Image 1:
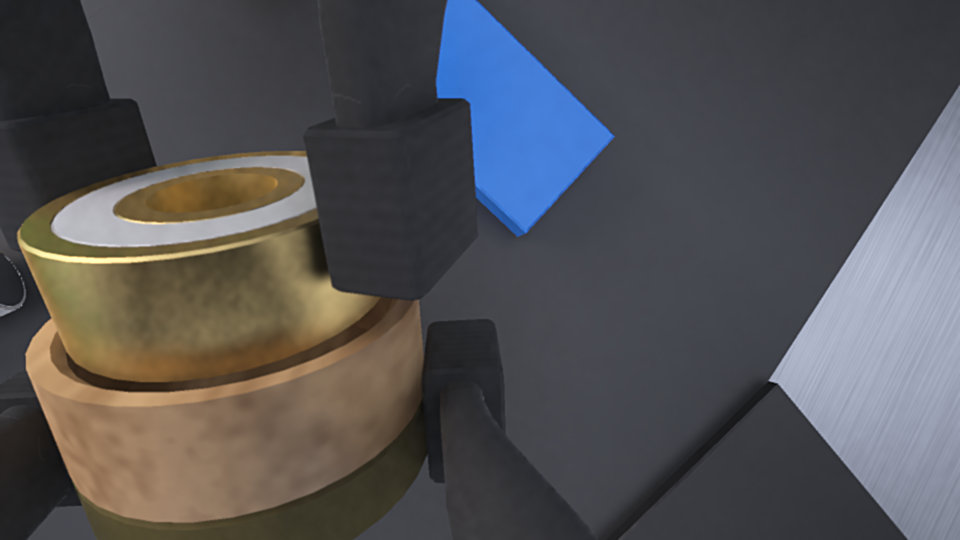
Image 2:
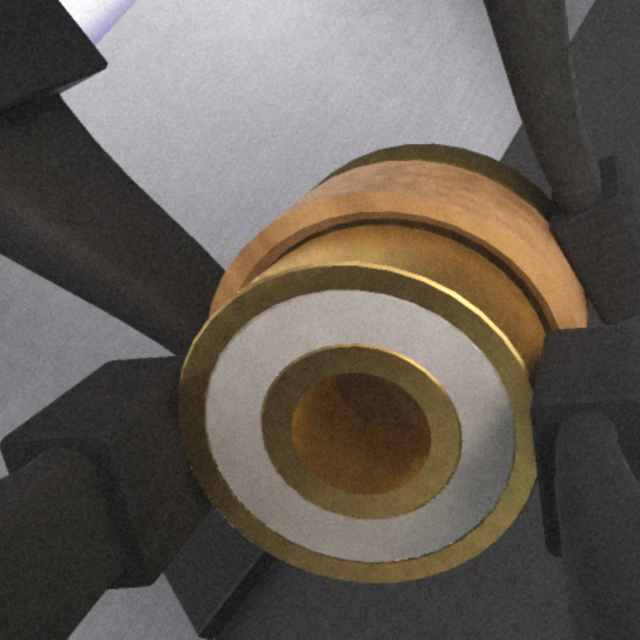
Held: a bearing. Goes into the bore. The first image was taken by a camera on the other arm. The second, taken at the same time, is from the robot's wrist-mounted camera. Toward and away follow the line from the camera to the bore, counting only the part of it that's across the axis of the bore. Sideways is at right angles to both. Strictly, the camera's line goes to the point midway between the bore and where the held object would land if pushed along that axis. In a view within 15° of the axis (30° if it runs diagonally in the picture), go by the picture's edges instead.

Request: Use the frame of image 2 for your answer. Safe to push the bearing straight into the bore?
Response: No. Swing the bearing's rear end 2.3° to the right and 2.5° away from the viewer, pivoting on its leading end. Then guide it straight in.
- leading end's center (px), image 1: [240, 290]
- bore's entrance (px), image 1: [242, 299]
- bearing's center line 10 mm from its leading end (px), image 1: [220, 215]
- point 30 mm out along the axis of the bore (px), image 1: [184, 42]
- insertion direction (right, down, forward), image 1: [0.04, 0.92, 0.39]
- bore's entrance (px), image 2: [398, 371]
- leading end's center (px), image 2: [395, 377]
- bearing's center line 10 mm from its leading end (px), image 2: [370, 420]
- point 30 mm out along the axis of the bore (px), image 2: [310, 551]
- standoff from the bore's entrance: 1 mm
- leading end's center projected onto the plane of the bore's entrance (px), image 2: [398, 372]
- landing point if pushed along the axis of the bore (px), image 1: [242, 299]
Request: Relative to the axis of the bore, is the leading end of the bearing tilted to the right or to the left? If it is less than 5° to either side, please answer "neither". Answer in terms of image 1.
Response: neither
